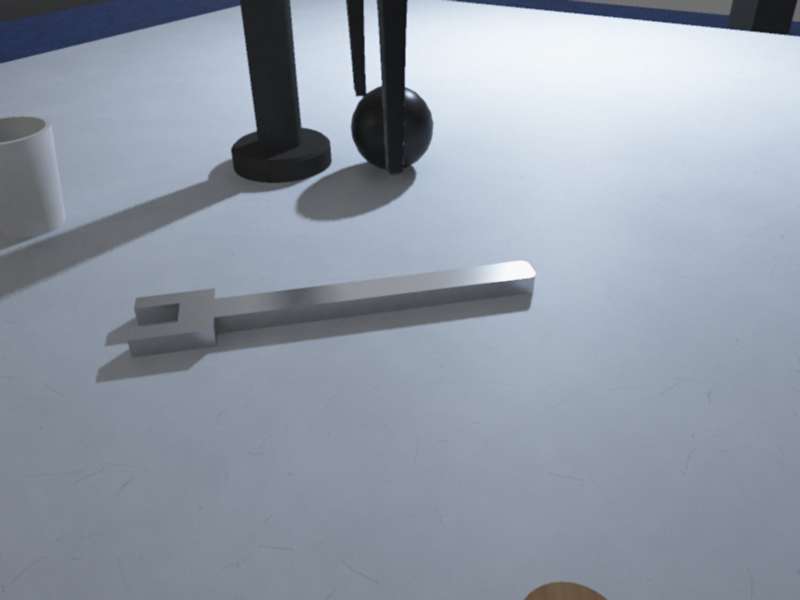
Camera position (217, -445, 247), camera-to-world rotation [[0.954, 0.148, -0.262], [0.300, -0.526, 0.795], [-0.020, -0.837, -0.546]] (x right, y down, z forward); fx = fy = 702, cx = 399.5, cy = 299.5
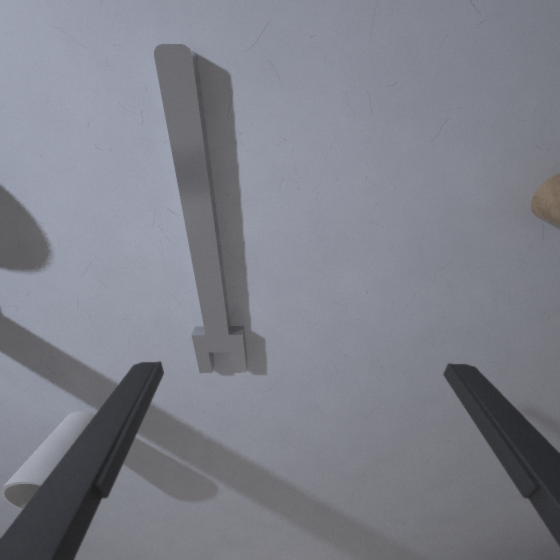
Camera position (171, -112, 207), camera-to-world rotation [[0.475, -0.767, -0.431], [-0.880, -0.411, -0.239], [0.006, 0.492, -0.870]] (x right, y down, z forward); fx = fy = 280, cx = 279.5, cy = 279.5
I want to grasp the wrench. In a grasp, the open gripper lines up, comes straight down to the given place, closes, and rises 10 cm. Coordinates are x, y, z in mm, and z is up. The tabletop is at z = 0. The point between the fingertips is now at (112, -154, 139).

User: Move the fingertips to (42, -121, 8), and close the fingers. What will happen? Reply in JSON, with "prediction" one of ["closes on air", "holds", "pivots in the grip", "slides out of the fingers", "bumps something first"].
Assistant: {"prediction": "holds"}

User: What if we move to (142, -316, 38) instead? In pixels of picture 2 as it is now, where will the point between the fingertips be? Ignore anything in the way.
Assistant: (500, 310)

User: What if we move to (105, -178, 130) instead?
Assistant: (346, 381)

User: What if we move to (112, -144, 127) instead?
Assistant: (277, 333)

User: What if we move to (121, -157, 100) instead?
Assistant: (312, 291)
